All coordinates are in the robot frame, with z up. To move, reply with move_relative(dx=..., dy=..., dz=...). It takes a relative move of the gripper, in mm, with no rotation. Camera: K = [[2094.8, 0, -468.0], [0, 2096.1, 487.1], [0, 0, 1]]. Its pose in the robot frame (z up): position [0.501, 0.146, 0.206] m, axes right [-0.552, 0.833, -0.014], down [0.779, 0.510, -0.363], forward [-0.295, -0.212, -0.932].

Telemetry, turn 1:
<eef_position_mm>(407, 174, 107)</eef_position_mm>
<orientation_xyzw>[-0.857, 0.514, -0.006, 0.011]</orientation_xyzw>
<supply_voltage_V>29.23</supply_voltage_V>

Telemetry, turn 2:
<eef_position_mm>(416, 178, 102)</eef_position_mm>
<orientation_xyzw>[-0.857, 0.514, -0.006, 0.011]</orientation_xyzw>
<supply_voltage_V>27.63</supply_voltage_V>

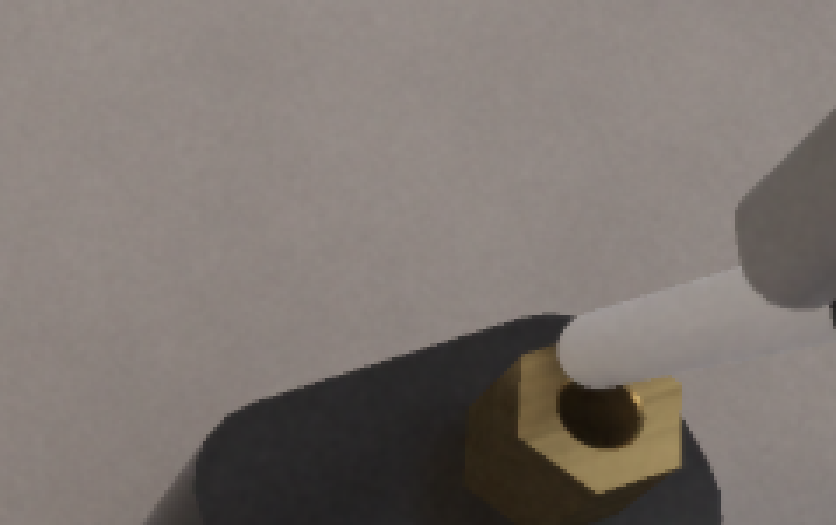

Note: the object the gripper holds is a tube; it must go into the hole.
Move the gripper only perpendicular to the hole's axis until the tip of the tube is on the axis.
move_relative(dx=4, dy=2, dz=0)
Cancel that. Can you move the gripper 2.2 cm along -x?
move_relative(dx=-22, dy=0, dz=0)
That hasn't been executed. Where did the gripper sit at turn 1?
(407, 174, 107)
